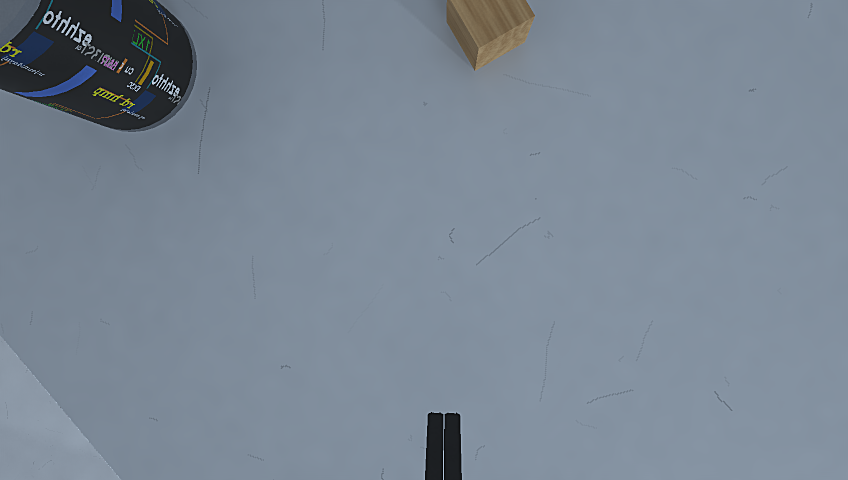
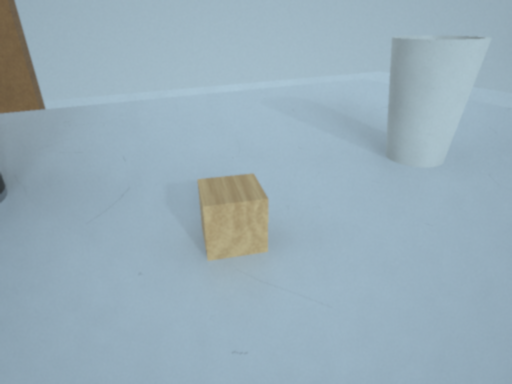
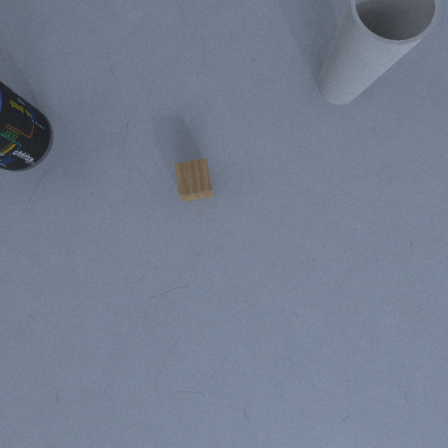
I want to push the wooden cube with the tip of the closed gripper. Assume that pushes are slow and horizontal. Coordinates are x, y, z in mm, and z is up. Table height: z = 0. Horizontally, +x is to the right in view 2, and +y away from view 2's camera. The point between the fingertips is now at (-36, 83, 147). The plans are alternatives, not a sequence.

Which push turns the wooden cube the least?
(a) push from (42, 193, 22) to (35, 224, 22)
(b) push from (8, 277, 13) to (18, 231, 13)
(a)

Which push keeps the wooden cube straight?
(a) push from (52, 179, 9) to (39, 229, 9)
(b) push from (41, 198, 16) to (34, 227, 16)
(b)

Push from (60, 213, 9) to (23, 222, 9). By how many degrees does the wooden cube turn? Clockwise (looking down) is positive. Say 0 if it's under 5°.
18

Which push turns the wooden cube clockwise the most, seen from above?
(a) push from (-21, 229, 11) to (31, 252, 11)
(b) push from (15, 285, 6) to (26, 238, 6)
(a)

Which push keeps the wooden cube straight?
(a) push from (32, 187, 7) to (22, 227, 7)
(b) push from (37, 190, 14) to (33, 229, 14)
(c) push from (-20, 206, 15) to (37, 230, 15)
(b)
